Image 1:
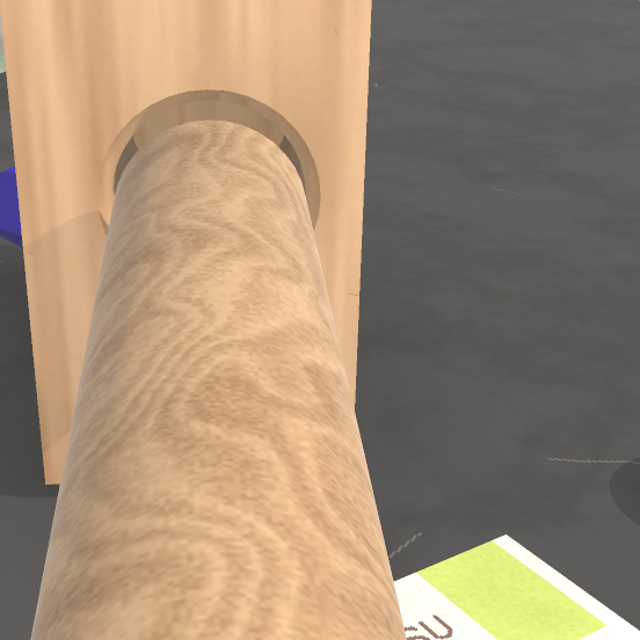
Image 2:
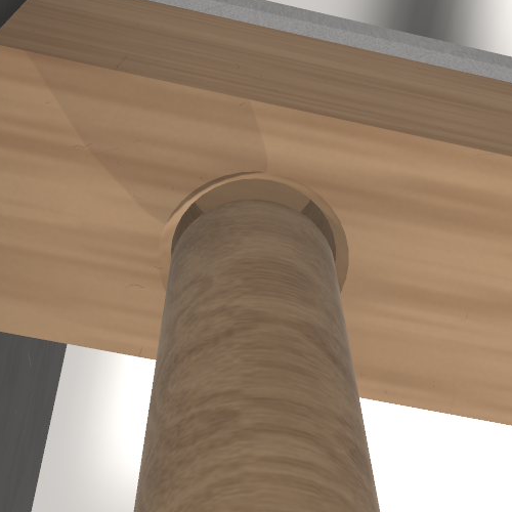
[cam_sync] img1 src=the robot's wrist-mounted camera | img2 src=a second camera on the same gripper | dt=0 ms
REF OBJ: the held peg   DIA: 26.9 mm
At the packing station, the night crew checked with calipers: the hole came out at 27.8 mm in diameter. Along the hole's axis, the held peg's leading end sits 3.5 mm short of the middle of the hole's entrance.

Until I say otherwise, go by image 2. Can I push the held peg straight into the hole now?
Yes. It's lined up and straight, so guide it straight in.
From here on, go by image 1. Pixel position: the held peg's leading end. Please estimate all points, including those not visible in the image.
(210, 209)
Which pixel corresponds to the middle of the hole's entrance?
(209, 199)
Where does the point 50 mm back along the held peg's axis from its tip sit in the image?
(213, 377)
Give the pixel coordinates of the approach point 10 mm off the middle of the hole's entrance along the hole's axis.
(210, 224)
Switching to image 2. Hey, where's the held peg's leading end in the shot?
(252, 270)
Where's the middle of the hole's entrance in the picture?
(253, 260)
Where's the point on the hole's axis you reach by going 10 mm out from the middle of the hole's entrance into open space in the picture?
(254, 288)
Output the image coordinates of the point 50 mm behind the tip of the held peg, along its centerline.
(255, 451)
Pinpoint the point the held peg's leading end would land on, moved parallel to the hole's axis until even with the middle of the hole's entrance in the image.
(252, 261)
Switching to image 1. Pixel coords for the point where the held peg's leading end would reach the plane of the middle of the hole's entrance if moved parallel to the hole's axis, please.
(210, 201)
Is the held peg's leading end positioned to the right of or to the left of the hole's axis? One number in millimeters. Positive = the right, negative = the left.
0.1
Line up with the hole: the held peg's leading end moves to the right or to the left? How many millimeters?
Left, 0.1 mm
